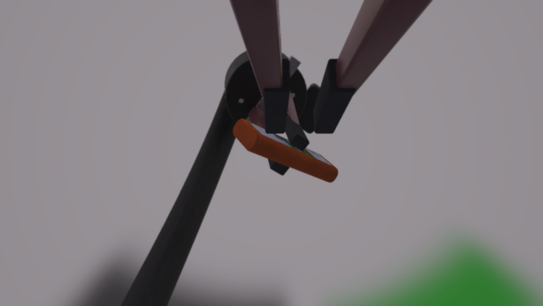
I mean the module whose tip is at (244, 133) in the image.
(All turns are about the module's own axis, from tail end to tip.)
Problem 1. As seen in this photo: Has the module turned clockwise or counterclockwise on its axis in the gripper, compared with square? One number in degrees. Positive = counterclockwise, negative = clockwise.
7.8
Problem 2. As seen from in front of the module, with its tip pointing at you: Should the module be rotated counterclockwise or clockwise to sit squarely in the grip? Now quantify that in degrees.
Clockwise, 7.8°
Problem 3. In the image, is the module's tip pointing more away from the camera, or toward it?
Toward
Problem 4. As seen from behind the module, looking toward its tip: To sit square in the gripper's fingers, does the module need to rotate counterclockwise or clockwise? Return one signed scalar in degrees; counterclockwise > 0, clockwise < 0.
7.8
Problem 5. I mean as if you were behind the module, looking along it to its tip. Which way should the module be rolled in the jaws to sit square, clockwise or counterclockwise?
Counterclockwise
